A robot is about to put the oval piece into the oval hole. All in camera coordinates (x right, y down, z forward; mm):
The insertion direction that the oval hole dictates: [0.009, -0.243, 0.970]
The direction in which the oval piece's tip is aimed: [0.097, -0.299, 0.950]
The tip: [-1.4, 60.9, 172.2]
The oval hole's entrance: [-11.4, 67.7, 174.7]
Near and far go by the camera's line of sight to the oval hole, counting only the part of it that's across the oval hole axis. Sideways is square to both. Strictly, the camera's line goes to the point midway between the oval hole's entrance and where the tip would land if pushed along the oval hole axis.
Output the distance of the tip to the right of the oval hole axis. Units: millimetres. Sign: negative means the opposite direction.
9.5
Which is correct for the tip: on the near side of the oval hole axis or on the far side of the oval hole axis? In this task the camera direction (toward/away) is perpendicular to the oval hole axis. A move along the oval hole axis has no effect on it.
Near side
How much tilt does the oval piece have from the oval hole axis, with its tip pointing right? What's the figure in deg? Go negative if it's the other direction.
5
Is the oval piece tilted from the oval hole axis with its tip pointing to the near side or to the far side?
Near side
